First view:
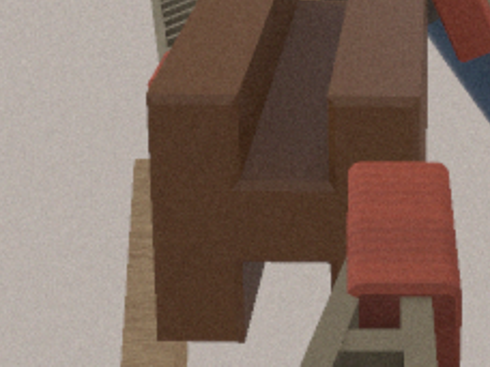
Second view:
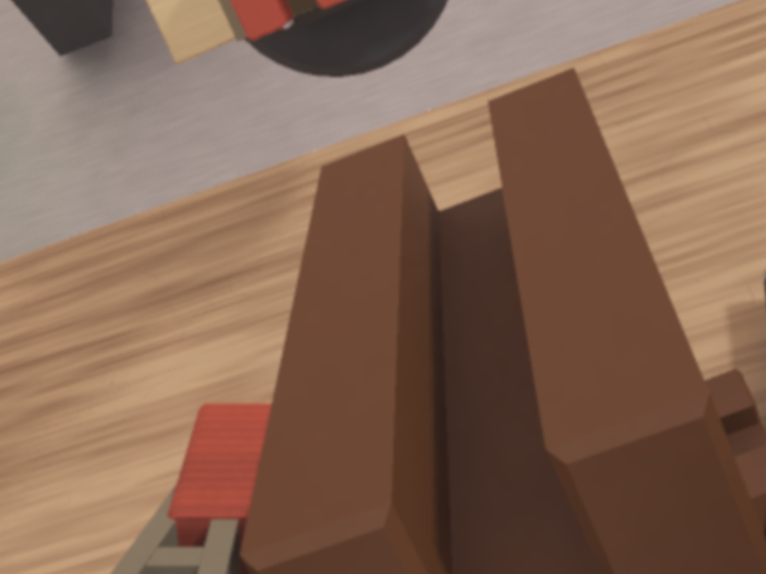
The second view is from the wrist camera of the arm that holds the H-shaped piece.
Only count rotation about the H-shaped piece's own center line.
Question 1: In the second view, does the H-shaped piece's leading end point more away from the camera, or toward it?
Away
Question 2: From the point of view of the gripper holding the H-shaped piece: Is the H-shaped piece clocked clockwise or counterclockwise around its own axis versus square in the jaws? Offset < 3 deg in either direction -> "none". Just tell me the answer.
Counterclockwise
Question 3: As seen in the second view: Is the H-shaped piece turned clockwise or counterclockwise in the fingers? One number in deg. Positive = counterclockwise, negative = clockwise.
23
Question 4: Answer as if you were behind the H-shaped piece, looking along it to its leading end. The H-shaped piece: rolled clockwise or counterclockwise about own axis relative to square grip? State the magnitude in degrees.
Counterclockwise, 23 deg
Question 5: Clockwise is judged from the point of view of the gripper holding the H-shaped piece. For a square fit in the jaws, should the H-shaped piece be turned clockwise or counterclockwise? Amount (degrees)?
Clockwise, 23 deg
